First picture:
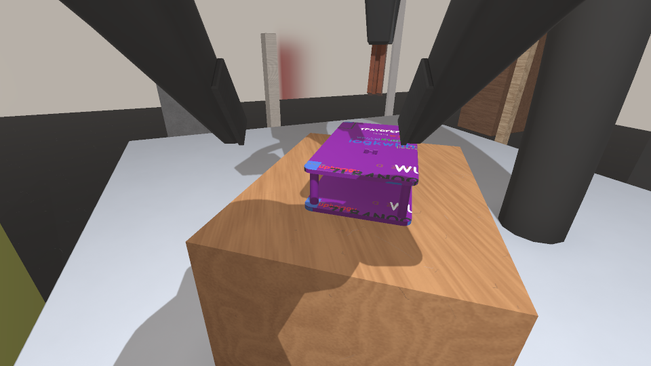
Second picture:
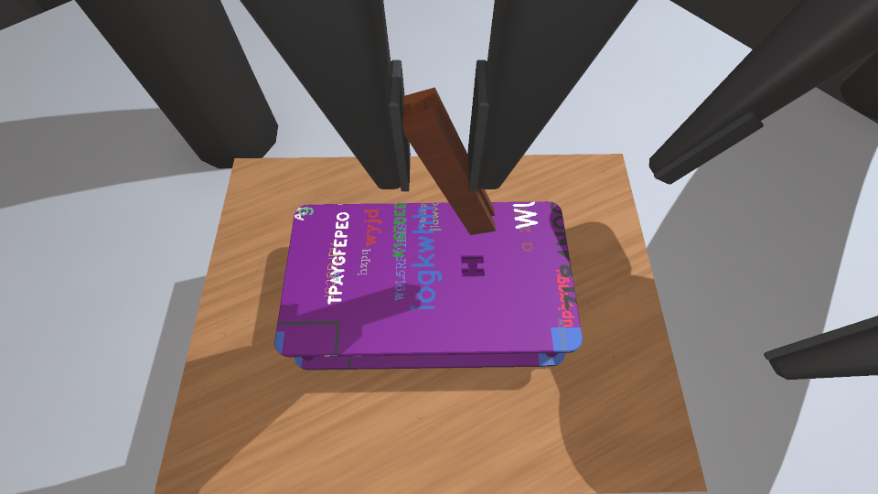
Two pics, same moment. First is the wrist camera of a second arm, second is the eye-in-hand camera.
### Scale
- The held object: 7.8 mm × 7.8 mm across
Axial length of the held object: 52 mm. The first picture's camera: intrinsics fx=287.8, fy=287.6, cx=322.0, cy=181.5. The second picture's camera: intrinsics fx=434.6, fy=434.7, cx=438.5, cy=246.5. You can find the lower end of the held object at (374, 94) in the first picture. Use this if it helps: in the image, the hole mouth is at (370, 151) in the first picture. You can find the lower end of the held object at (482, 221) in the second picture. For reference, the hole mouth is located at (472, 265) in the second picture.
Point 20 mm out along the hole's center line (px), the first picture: (373, 119)
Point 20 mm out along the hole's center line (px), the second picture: (476, 241)
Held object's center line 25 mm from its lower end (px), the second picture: (457, 177)
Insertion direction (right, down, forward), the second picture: [0.00, 0.44, 0.90]
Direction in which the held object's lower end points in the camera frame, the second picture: [0.34, 0.40, 0.85]
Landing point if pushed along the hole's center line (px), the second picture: (474, 267)
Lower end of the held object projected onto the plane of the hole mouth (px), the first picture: (369, 151)

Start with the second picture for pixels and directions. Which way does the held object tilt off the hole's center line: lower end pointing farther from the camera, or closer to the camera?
Farther

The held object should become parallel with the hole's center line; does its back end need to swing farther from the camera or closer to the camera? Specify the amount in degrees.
5° farther

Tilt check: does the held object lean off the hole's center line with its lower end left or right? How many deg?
19° right

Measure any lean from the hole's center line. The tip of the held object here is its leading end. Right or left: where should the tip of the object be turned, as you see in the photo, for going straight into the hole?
left
